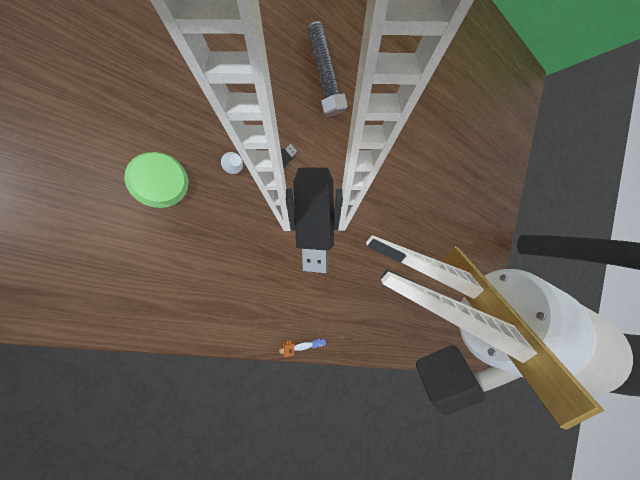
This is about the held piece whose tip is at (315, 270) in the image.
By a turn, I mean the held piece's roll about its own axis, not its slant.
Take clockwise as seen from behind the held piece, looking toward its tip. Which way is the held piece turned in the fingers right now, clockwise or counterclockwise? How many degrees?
18° clockwise
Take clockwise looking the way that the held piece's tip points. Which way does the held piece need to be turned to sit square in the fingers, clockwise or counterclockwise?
counterclockwise
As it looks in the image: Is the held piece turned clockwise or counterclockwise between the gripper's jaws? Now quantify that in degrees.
18° clockwise
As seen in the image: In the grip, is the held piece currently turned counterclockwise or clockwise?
clockwise
